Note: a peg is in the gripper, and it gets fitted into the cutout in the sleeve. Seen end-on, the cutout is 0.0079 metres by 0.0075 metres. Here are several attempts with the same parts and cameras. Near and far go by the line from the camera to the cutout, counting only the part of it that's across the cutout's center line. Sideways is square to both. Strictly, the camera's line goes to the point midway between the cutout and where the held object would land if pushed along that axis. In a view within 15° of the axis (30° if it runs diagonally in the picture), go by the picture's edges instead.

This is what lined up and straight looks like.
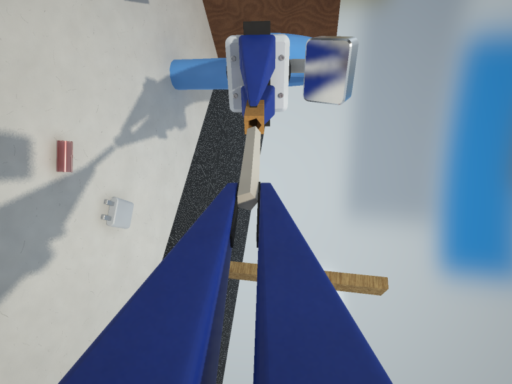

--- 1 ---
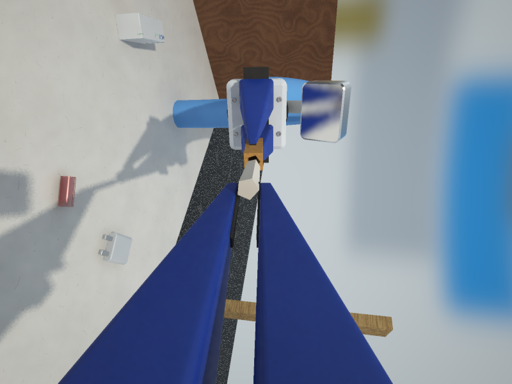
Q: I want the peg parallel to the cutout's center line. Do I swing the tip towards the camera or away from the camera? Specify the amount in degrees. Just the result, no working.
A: towards, 13°
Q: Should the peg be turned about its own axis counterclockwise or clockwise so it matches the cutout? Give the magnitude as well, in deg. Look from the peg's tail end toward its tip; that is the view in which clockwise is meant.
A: counterclockwise, 6°

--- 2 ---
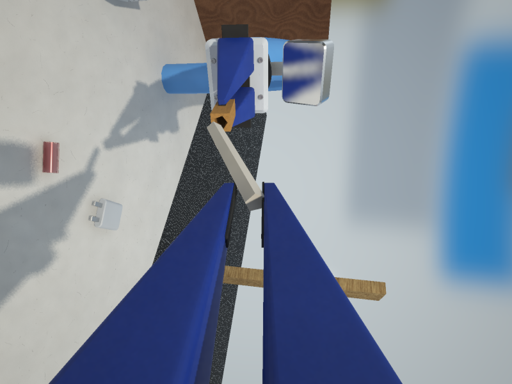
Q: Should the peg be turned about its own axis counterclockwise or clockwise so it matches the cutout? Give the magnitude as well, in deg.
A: clockwise, 19°

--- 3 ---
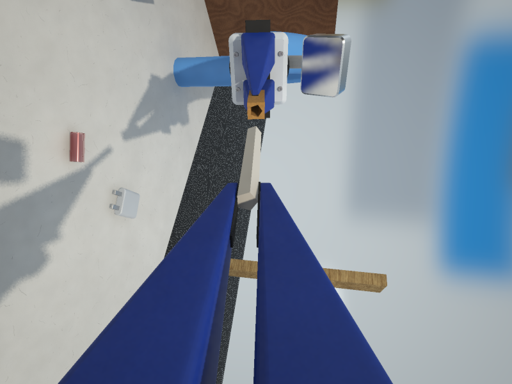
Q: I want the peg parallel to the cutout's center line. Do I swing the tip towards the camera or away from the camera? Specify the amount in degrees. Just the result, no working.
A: 0°
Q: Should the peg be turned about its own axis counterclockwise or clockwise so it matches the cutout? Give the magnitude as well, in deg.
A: 0°

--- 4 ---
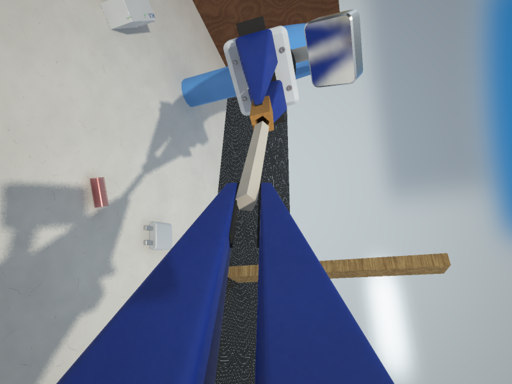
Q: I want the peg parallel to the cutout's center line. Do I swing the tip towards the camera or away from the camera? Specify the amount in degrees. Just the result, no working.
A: away, 3°
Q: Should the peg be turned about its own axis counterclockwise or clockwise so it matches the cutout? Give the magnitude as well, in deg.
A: counterclockwise, 1°

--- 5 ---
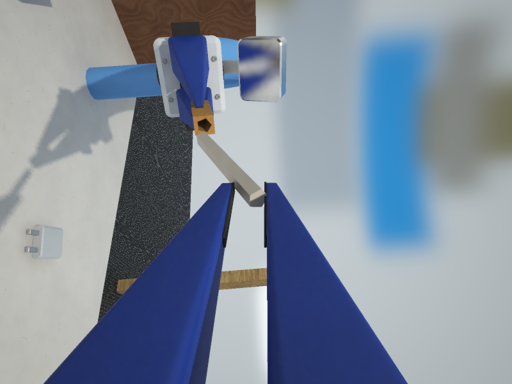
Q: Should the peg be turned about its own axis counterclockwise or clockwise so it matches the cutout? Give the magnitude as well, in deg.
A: 0°

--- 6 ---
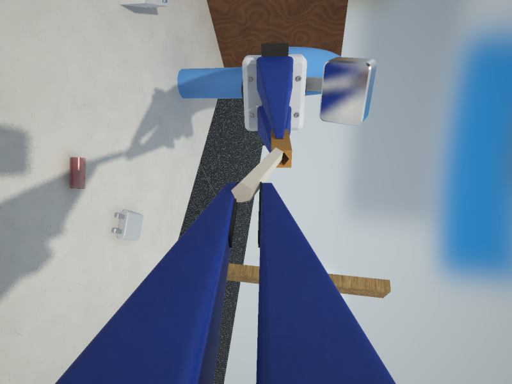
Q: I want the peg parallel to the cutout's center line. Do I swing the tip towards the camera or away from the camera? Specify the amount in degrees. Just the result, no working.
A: towards, 14°
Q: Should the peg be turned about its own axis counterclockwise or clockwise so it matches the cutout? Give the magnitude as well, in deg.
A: clockwise, 27°
